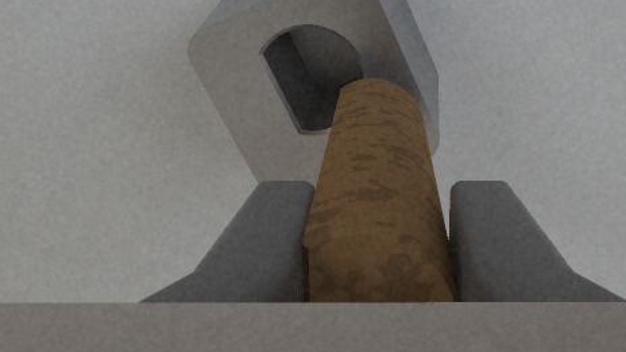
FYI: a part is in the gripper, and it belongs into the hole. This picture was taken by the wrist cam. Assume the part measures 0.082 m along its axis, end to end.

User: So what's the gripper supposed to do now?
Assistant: Swing the part's rear end 9.7° away from the camera, pivoting on its leading end. Roll it 24.1° counterclockwise, as seen from its rear end. Shift the part 12.4 mm left and 2.7 mm toward the camera. Then guide it straight in.
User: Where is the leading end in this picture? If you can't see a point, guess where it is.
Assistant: [371, 130]
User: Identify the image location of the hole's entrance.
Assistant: [310, 81]
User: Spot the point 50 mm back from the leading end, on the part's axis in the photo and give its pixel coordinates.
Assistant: [367, 217]
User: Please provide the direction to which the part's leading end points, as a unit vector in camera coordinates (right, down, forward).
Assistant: [0.00, -0.35, 0.94]
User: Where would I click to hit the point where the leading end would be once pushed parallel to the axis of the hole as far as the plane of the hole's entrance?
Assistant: [374, 113]
